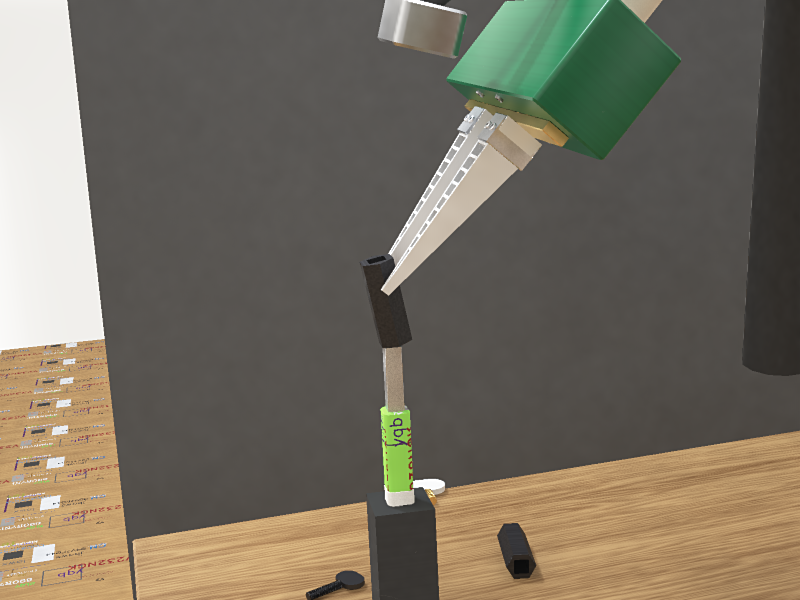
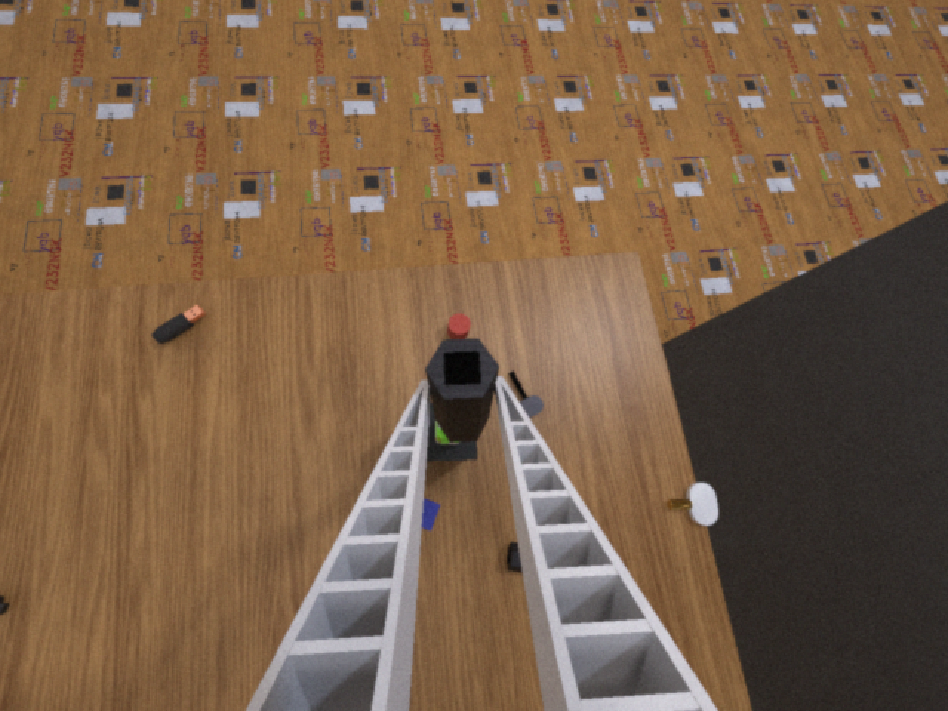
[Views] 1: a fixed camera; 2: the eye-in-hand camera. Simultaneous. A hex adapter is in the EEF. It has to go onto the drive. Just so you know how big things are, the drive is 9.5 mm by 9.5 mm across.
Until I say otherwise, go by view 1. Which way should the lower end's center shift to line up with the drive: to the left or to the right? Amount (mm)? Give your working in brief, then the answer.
Lower end at (395, 341), drive at (391, 345)
Gap along the axis ≈ 2.1 mm
Pushed straight on, it lands at (395, 345)
Its miss has a component of 4.2 px to the right
Scale that way ≈ 1.78 px/mm
Offset = 4.2 / 1.78 = 2.4 mm
Final answer: Left, 2.4 mm
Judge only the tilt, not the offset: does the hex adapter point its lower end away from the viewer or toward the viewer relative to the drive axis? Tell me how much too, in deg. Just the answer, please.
Away, 6°
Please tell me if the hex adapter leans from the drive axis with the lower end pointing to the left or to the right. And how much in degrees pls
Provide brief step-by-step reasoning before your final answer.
Lower end at (395, 341)
30 mm back along its center line: (383, 291)
If it were straight, that would be at (393, 289)
The difference has a component of 9.3 px to the left
At about 1.81 px/mm, that's 9.3 / 1.81 = 5.1 mm
Its tail end leans asin(5.1 / 30) = 10° that way, so its lower end points to the right
Final answer: Right, 10°
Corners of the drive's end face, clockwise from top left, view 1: (382, 344), (398, 343), (401, 346), (384, 348)
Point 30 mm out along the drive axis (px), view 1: (389, 293)
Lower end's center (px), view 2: (462, 419)
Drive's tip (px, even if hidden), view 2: (460, 413)
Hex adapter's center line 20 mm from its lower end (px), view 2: (462, 402)
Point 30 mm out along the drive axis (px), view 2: (468, 402)
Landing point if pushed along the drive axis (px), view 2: (462, 419)
